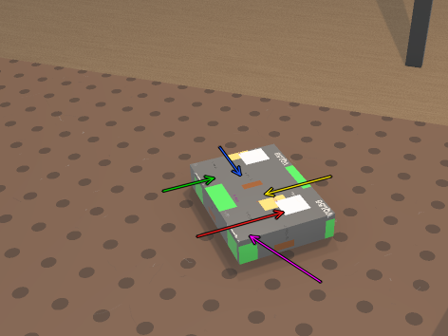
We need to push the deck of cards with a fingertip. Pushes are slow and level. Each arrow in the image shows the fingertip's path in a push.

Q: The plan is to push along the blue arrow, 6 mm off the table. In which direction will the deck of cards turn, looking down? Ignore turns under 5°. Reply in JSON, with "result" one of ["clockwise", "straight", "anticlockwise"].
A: {"result": "straight"}
